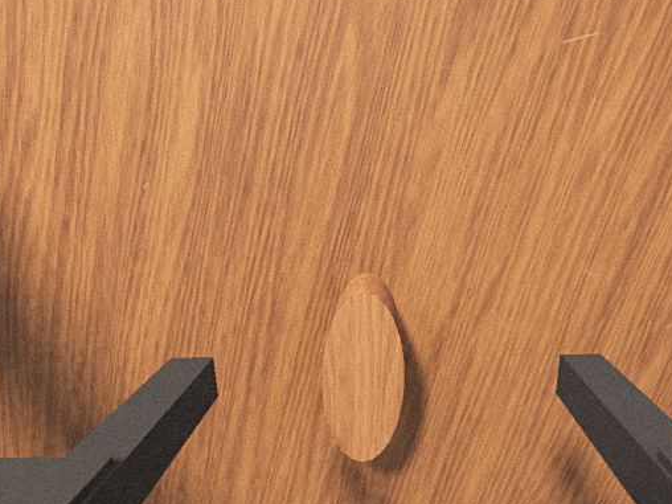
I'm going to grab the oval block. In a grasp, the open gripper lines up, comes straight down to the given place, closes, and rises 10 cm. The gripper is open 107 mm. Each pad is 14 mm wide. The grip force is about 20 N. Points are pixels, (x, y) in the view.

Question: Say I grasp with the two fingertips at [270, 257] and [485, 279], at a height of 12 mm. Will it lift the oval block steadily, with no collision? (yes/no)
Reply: no
